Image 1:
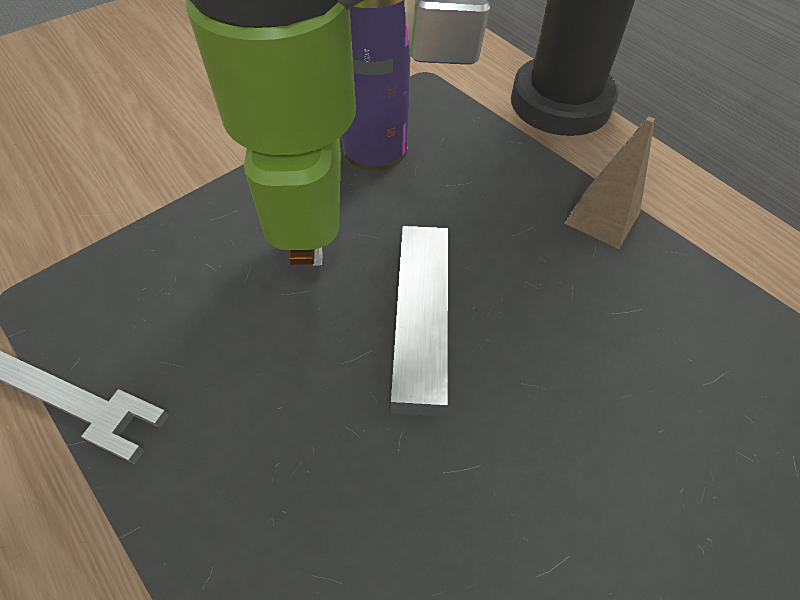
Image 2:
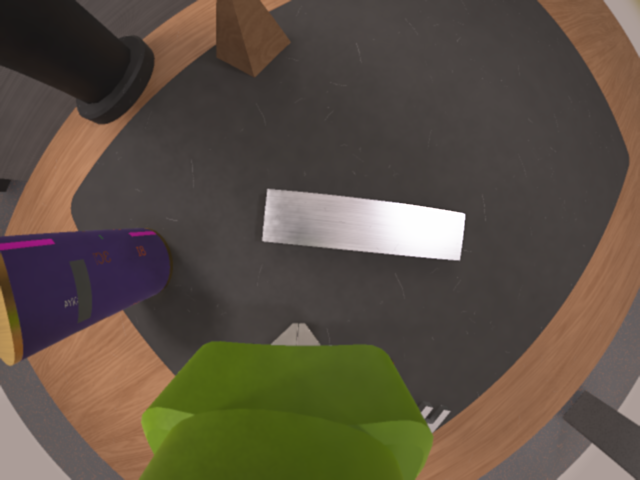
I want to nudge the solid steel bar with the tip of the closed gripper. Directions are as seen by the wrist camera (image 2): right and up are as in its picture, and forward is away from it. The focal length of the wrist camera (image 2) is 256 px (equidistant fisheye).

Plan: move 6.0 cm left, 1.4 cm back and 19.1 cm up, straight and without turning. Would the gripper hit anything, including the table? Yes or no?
Yes
